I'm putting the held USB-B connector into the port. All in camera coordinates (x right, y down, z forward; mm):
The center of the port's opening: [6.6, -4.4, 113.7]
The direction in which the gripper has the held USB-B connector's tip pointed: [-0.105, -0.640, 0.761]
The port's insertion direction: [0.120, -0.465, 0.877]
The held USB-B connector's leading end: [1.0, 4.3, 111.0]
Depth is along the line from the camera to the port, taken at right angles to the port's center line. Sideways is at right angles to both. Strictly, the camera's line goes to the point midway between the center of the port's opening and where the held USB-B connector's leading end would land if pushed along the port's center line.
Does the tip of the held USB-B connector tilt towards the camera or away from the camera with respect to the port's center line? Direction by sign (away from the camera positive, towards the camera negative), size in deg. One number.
-10
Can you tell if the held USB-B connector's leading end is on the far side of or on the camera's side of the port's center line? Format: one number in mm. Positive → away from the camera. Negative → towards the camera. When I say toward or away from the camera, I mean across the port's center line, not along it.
7.1
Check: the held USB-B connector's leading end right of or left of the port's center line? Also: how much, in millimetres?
left, 3.7 mm
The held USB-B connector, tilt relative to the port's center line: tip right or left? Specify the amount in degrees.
left, 15°
